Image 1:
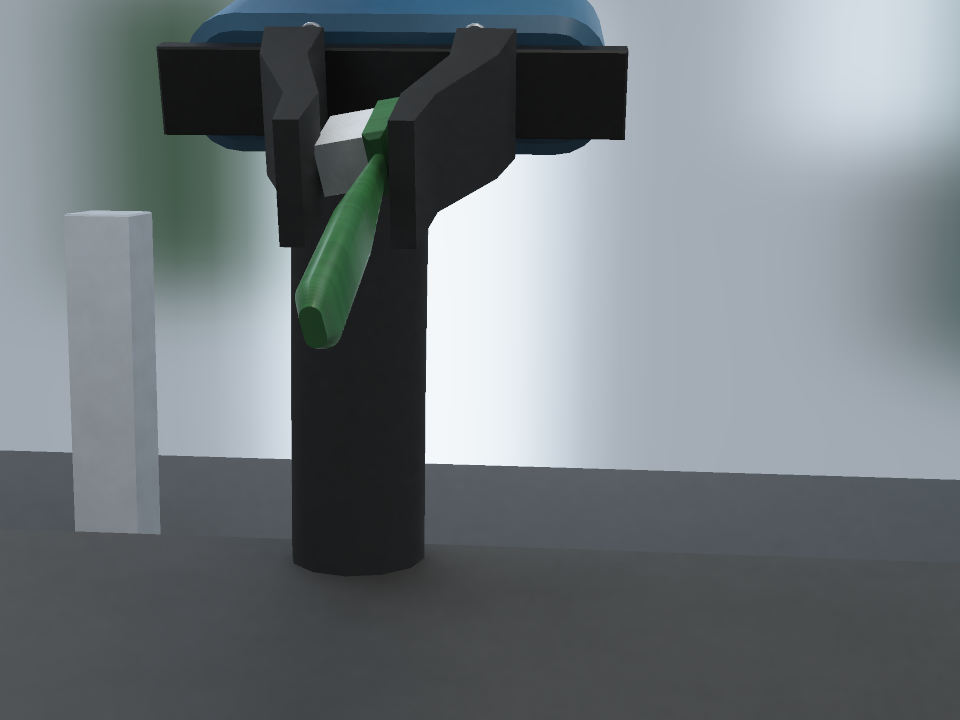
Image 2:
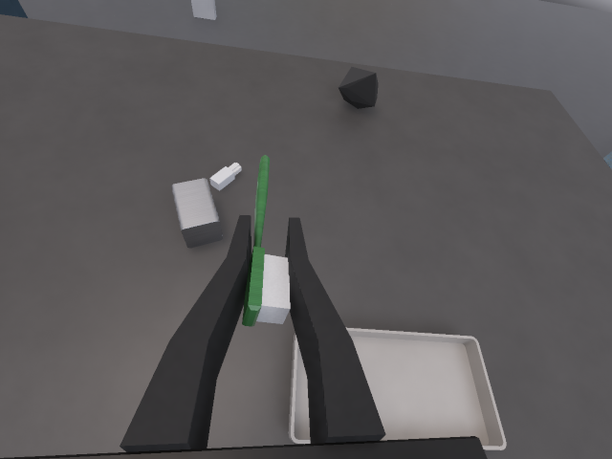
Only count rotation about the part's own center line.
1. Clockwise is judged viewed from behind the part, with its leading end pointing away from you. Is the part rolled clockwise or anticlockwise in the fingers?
Clockwise
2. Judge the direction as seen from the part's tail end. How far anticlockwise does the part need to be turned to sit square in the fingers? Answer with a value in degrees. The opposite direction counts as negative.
+10.8
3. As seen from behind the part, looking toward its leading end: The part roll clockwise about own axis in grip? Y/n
Yes
